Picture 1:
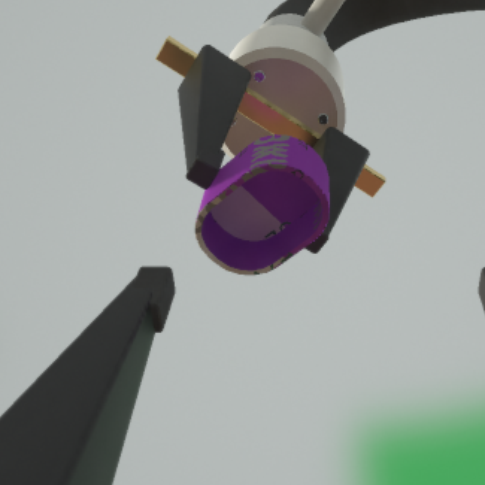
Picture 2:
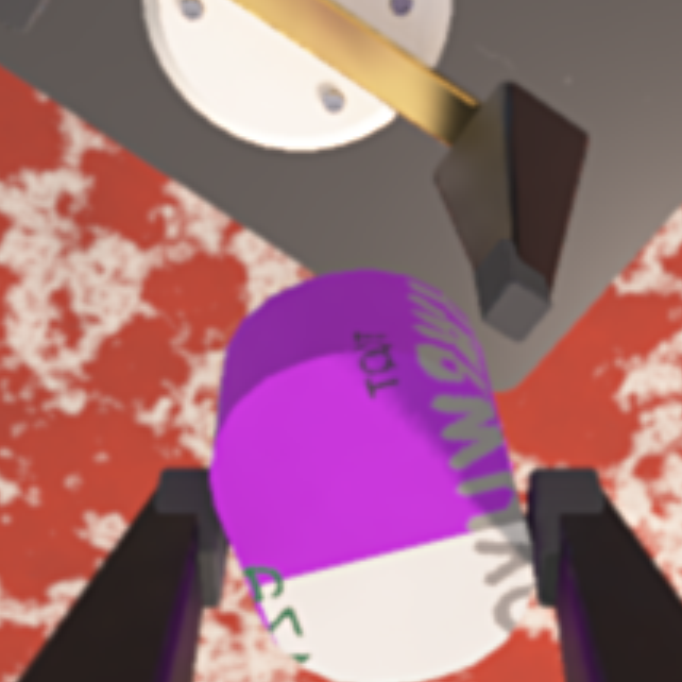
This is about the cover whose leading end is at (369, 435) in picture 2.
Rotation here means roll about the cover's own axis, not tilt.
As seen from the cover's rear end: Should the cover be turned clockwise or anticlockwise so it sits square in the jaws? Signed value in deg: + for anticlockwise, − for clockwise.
-15.1
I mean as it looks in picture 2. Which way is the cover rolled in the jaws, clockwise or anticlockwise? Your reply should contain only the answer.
Anticlockwise
